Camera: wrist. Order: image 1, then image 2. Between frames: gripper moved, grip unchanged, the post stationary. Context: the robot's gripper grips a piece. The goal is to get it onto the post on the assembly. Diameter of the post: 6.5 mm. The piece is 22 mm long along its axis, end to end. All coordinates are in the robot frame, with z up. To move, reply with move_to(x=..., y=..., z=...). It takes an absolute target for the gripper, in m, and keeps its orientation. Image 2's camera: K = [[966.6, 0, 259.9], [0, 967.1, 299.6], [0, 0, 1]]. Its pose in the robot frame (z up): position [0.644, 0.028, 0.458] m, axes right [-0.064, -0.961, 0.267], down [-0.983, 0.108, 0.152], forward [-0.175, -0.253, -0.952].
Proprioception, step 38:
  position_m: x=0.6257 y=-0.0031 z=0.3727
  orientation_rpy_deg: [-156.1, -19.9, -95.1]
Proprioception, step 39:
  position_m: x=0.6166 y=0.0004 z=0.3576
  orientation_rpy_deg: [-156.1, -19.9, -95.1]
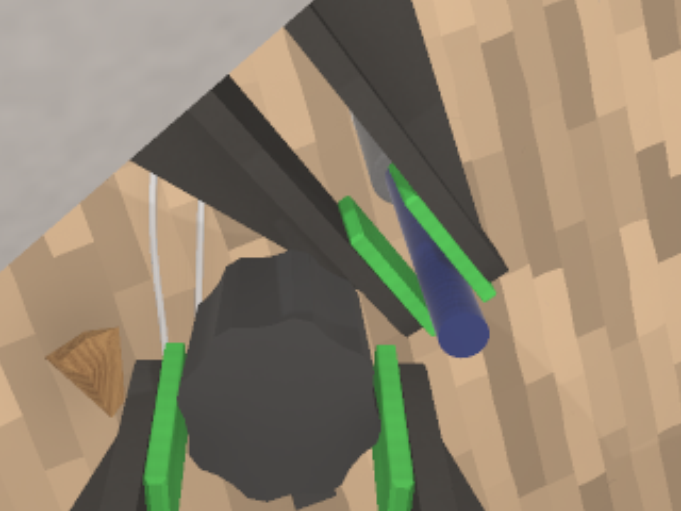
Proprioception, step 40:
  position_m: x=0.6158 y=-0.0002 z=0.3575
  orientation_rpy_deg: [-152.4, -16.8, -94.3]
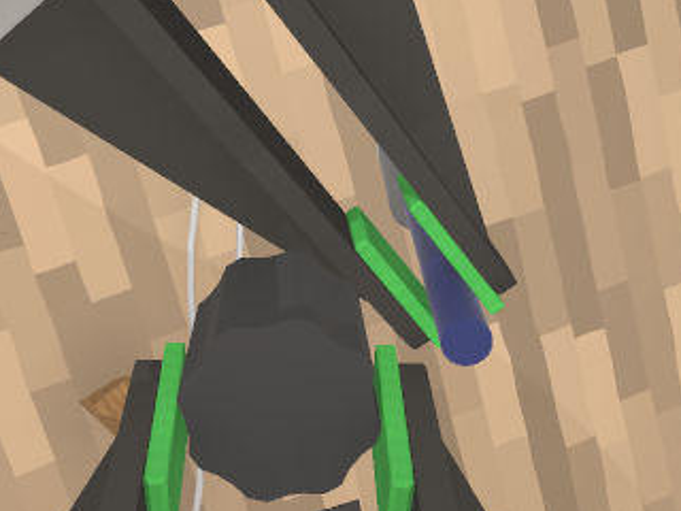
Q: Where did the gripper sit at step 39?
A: x=0.6166 y=0.0004 z=0.3576

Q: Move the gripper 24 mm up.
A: move_to(x=0.6158, y=-0.0002, z=0.3815)

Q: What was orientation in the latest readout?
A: [-152.4, -16.8, -94.3]

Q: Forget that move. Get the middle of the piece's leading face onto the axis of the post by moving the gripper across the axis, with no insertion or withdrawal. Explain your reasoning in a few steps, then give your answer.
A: Now at x=0.6158 y=-0.0002 z=0.3575
Move by x=-0.0042 y=-0.0218 z=0.0069
x: 0.6158 - 0.0042 = 0.6116
y: -0.0002 - 0.0218 = -0.0220
z: 0.3575 + 0.0069 = 0.3644
Answer: move_to(x=0.6116, y=-0.0220, z=0.3644)
